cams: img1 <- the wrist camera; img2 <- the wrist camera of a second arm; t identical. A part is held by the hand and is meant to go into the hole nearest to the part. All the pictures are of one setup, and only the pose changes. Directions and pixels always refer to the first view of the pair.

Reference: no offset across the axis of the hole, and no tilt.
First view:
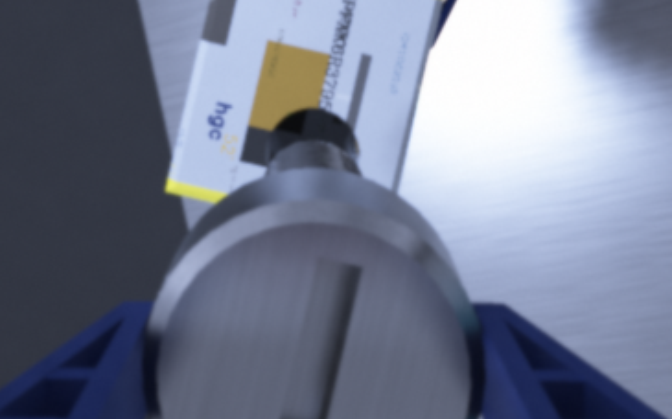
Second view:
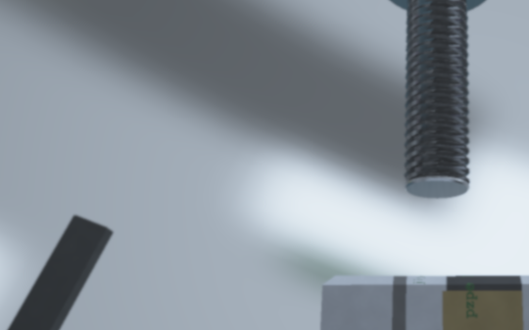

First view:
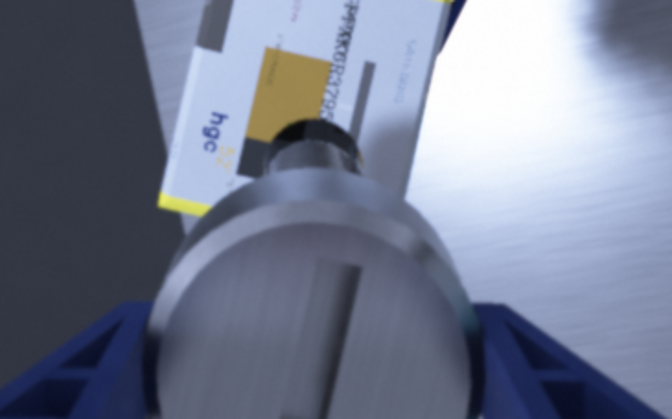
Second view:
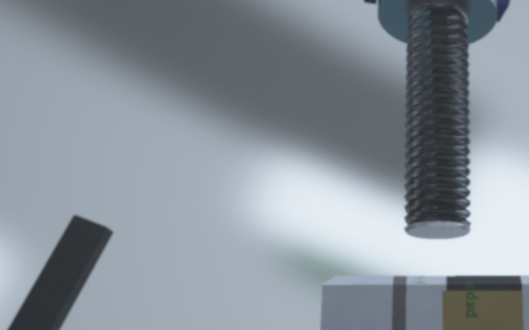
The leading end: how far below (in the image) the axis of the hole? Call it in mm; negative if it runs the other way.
0

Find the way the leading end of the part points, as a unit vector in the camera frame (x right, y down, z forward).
[0.02, -0.01, 1.00]
